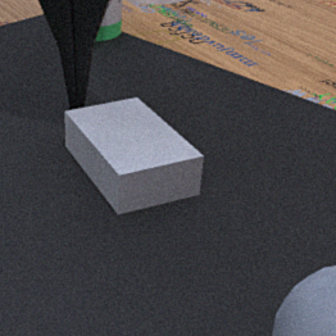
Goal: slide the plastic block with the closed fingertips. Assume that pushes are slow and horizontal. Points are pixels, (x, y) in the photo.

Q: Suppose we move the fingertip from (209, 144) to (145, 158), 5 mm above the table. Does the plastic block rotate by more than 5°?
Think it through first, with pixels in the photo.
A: In the photo, it goes mostly left.
The center of mass is at (128, 150). Projected to the push's height, it's at (128, 162).
The push's line passes through the center of mass.
Pushing left, through the center of mass, slides it with almost no turn.
Answer: No
